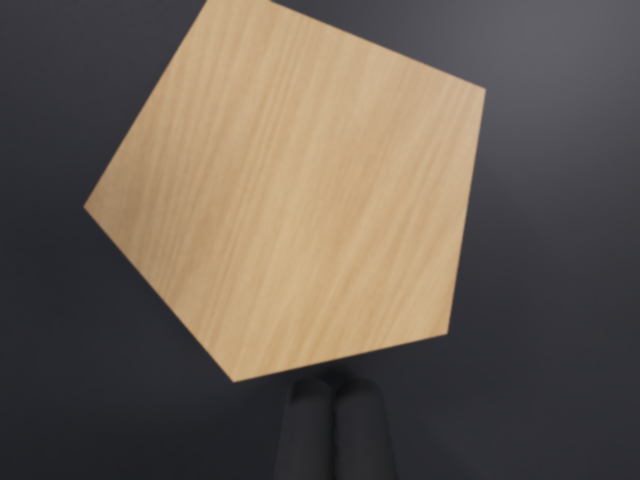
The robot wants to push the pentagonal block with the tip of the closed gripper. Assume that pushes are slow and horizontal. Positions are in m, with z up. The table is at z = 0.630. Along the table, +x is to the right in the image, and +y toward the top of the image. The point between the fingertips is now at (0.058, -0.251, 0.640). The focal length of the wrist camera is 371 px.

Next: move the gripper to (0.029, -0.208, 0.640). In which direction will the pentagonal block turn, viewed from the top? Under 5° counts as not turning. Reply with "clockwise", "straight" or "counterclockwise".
clockwise

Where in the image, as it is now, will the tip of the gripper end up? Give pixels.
(224, 268)

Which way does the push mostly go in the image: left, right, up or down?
up

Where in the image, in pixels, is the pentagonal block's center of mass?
(298, 201)

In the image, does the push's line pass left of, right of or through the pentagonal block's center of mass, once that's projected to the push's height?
Left of it
